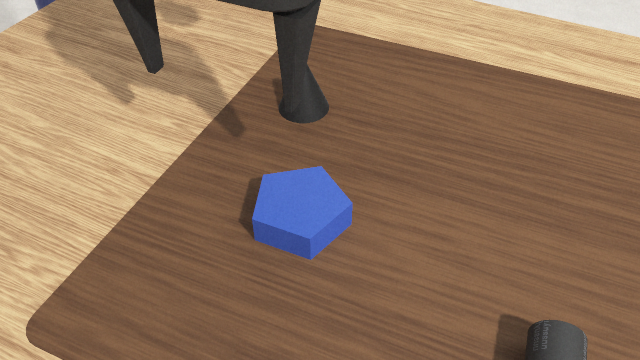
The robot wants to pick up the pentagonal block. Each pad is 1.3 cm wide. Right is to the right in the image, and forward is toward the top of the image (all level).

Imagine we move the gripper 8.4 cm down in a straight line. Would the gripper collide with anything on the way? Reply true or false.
true
